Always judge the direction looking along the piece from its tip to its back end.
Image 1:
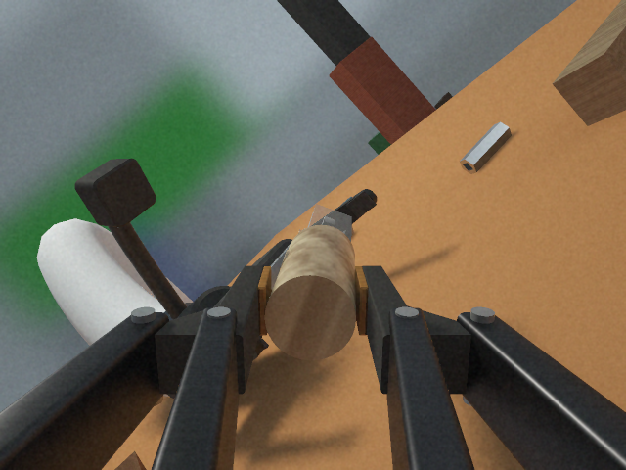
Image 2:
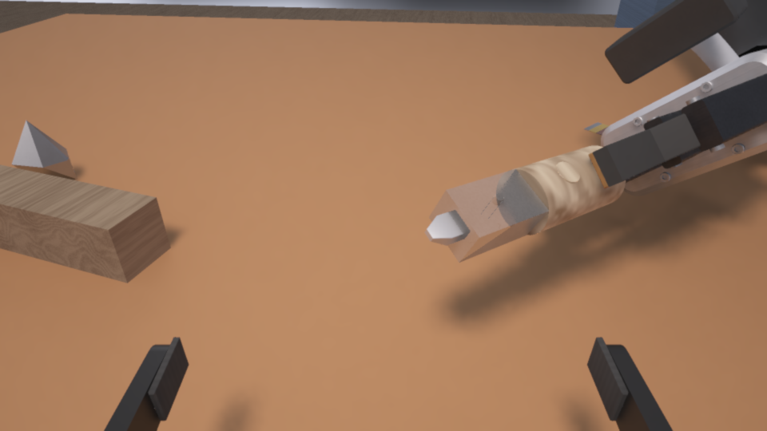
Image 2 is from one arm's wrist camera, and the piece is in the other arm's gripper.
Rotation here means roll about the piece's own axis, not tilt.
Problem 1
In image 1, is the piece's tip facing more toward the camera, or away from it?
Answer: Away
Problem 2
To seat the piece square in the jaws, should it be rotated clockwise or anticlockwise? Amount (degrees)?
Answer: 19 degrees clockwise
